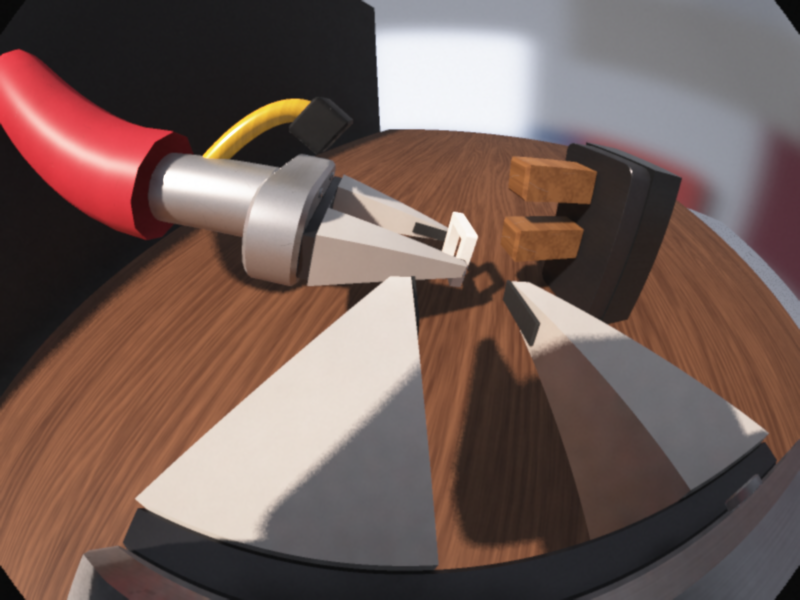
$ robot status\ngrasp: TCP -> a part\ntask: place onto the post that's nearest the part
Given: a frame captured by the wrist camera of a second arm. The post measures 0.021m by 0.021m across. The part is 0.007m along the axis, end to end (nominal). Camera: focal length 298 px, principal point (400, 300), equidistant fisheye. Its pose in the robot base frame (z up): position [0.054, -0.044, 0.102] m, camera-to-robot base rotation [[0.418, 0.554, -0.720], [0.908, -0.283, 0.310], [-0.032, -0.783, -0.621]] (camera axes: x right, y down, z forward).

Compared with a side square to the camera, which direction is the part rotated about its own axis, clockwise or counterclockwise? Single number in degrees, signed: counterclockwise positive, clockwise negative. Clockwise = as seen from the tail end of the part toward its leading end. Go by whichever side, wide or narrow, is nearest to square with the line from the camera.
-25.5
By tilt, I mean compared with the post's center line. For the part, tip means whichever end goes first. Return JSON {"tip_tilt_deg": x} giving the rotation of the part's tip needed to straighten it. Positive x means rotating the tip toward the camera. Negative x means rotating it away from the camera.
{"tip_tilt_deg": 1.8}
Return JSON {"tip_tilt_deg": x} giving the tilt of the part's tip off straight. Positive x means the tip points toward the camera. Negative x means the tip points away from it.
{"tip_tilt_deg": -1.8}
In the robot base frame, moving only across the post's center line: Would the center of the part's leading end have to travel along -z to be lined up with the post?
No
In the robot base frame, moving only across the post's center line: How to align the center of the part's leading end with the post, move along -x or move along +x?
+x
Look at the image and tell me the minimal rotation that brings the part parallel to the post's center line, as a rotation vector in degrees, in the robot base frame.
[12, -3, 5]
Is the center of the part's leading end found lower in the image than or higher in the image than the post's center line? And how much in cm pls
Lower, 0.44 cm
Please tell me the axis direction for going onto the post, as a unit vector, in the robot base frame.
[0.29, 0.96, 0.00]
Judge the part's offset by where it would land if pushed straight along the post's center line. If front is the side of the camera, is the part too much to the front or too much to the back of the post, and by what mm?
Too much to the back, 5.6 mm.
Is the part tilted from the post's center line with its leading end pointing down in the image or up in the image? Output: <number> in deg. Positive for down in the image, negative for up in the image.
12.9
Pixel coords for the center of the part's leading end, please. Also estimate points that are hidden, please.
(462, 249)
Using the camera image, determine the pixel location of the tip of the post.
(507, 238)
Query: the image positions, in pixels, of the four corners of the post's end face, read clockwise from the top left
(503, 220), (516, 232), (511, 257), (500, 244)
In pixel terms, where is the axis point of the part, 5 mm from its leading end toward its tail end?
(454, 247)
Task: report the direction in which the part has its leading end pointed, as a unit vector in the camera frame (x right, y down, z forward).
[0.98, 0.10, 0.15]
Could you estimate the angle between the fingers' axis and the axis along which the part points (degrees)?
7.9°
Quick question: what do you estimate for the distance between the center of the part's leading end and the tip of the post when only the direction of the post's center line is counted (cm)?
2.88 cm
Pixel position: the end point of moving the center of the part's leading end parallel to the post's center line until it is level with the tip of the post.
(504, 246)
